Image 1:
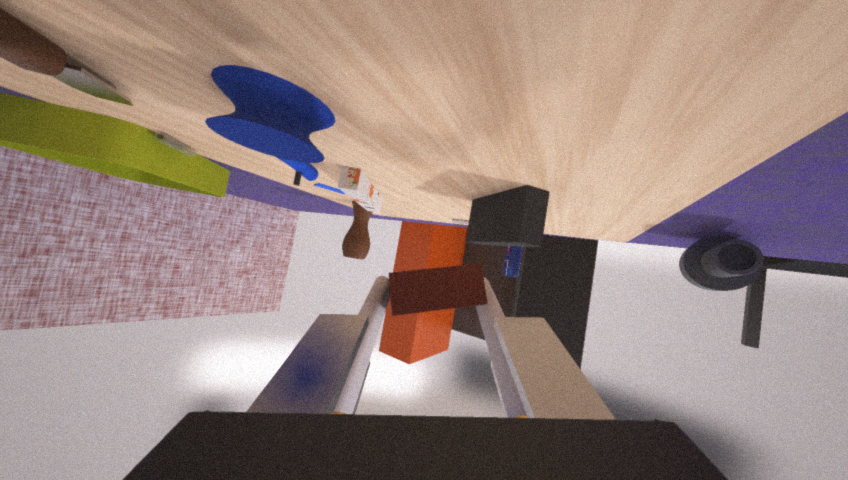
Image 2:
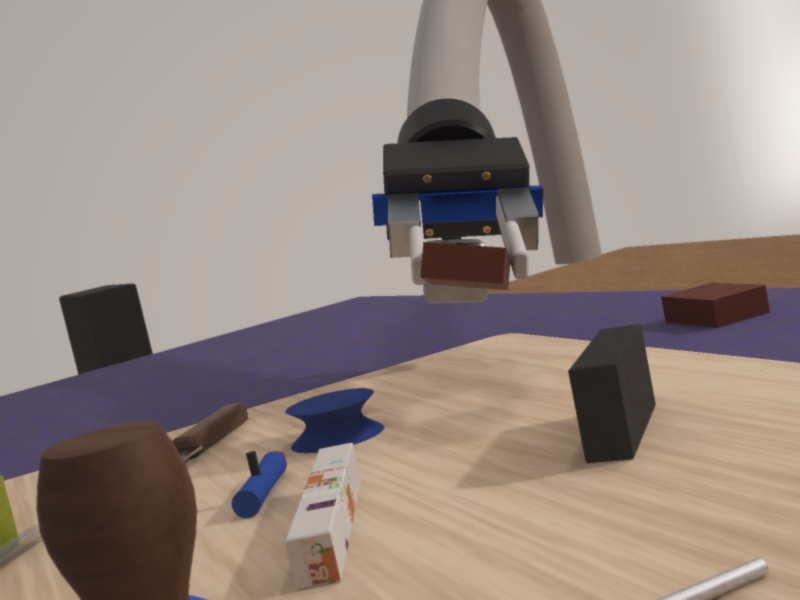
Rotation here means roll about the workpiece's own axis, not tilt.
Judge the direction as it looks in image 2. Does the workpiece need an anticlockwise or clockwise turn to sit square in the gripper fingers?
anticlockwise
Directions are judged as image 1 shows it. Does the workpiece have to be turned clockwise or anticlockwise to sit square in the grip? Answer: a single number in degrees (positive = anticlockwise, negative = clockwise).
-7.9
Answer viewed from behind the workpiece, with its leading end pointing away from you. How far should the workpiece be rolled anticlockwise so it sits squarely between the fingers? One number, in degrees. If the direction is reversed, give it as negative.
-7.9
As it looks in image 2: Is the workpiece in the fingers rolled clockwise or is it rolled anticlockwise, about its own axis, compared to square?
clockwise
